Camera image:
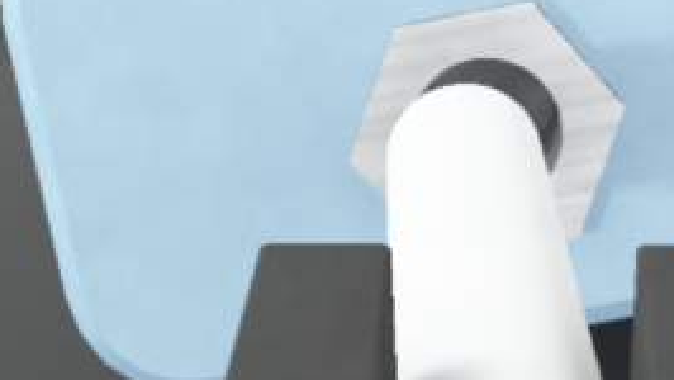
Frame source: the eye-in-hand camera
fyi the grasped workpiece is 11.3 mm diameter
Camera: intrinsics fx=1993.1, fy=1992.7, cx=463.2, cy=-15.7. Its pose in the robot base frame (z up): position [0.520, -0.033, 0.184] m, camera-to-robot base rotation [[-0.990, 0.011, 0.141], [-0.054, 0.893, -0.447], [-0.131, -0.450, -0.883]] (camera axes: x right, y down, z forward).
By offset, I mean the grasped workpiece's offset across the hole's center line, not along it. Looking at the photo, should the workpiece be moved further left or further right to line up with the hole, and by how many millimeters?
Further right, 1 mm
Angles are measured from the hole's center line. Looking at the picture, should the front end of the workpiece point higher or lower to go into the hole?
lower
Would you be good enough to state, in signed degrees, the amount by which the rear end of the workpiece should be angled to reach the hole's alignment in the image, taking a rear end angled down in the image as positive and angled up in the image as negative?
-7°
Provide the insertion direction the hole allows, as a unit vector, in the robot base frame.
[0.11, -0.55, -0.83]
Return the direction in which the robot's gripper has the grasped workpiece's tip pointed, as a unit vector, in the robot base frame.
[0.18, -0.64, -0.75]
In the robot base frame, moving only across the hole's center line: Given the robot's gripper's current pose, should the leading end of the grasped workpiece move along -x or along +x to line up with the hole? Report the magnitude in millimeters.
1 mm -x
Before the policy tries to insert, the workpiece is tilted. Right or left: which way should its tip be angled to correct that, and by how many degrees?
Right, 4 degrees
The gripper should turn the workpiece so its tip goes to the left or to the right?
So the tip goes to the right.
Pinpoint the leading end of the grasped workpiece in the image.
[464, 158]
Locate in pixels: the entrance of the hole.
[486, 133]
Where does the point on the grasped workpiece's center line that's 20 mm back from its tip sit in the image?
[477, 256]
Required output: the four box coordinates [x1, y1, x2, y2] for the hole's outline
[410, 58, 562, 208]
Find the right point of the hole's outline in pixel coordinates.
[562, 133]
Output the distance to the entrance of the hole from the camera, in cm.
15.6 cm
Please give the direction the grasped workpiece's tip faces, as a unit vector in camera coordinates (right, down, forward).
[-0.04, -0.23, 0.97]
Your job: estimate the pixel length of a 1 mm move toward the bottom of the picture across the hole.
12.6
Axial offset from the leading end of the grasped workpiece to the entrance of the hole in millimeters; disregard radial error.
Can't tell exactly when looking along the axis: roughly 2 to 18 mm. A look from the side would help.
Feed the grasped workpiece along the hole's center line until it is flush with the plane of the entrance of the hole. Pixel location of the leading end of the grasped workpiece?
[467, 134]
